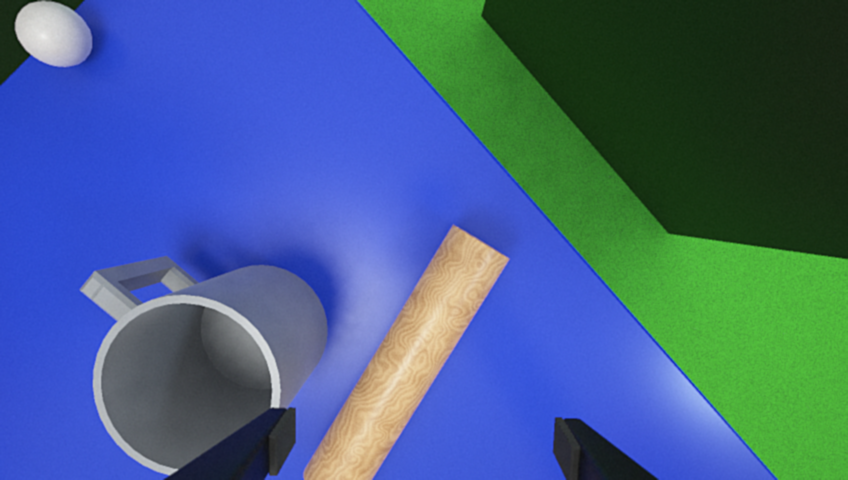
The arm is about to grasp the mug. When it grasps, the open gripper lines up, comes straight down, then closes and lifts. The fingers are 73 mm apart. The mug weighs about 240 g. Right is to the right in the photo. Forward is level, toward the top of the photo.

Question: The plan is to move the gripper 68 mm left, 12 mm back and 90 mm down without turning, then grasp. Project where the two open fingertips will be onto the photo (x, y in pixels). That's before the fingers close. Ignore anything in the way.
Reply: (211, 357) and (361, 362)

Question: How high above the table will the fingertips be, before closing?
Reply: 70 mm

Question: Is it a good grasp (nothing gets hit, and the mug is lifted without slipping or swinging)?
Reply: Yes.
